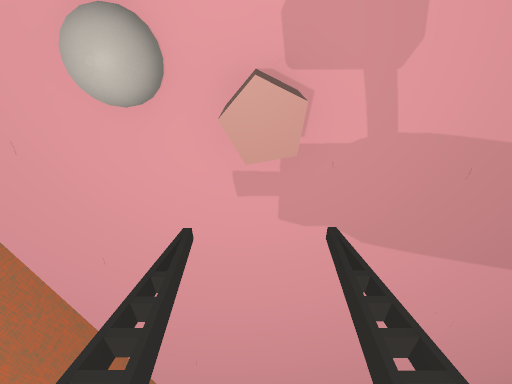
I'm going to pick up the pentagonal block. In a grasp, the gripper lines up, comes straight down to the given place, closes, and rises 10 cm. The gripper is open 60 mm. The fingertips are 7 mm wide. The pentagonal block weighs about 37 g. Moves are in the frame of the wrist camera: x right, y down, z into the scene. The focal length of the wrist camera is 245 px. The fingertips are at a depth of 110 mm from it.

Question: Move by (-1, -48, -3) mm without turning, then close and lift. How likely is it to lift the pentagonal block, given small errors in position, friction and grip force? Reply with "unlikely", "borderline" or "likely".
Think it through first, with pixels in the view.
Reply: Open fingertips: (189, 123) and (327, 122)
Their height above the table: 43 mm
Way in: clear.
Between the pads: nothing. They close 9 mm short of it.
Answer: unlikely

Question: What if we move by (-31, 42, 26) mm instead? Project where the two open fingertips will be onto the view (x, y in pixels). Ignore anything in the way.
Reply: (149, 301) and (257, 301)

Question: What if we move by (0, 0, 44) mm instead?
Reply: (210, 221) and (306, 221)

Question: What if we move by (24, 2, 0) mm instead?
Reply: (245, 236) and (379, 236)

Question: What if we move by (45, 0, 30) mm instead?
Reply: (284, 224) and (389, 223)
